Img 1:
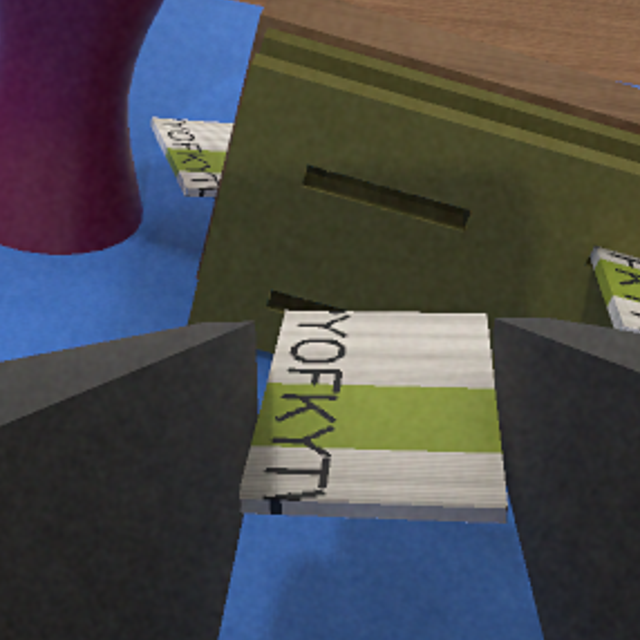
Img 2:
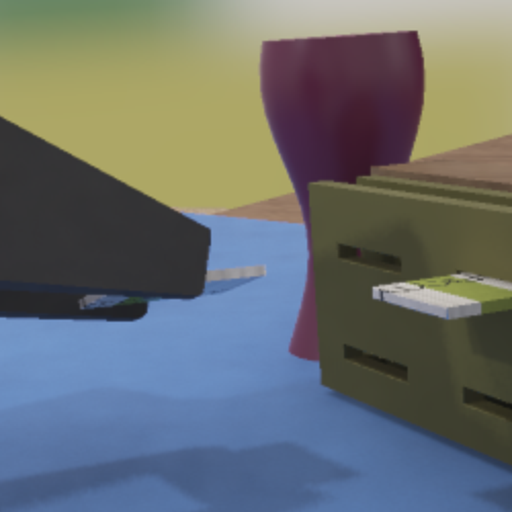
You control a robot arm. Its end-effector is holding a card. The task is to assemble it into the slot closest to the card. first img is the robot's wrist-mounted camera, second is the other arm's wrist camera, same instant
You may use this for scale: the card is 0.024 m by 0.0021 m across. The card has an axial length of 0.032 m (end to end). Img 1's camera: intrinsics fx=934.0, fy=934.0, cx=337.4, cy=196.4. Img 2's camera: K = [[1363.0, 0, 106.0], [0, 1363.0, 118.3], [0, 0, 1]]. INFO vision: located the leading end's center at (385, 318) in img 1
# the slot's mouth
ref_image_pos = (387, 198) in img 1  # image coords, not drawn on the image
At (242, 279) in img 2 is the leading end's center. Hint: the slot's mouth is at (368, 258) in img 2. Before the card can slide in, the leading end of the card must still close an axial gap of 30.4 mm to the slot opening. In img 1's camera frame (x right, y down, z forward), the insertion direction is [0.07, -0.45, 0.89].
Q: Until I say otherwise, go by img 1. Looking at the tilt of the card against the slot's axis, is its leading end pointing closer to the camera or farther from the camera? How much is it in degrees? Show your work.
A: If it were straight, the card would be seen about 34° from end-on
It's seen about 32° from end-on
Its rear end leans 34 - 32 = 2° closer to the camera, so its leading end points farther from the camera
Answer: farther, 2°

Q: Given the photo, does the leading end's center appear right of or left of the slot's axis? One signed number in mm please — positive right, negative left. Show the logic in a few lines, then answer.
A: Leading end at (385, 318), slot at (387, 198)
Gap along the axis ≈ 30.4 mm
Pushed straight in, it lands at (390, 203)
Its miss has a component of 3.3 px right
Scale that way ≈ 6.72 px/mm
Offset = 3.3 / 6.72 = 0.5 mm
Answer: 0.5

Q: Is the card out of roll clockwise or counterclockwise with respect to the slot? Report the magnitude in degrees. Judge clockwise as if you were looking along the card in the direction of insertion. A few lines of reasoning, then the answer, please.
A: Across its leading end, its midline runs from (286, 317) to (486, 320)
Matched to the slot, that would run from (289, 291) to (480, 346)
So it's rolled about 18° counterclockwise
Answer: counterclockwise, 18°
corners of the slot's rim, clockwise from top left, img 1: (308, 166), (471, 211), (464, 230), (302, 185)
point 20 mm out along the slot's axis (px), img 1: (383, 268)
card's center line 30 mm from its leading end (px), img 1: (372, 495)
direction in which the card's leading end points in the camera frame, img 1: [0.09, -0.42, 0.90]
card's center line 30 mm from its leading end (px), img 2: (105, 294)
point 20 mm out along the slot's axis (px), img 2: (285, 270)
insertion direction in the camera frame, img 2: [0.93, -0.09, 0.35]
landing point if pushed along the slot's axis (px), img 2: (369, 261)

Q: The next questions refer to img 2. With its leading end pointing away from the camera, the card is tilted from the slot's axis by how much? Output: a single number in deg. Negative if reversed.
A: -1

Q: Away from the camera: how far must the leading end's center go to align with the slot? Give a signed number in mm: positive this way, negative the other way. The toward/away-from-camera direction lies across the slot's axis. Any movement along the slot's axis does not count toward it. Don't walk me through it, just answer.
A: 0.5
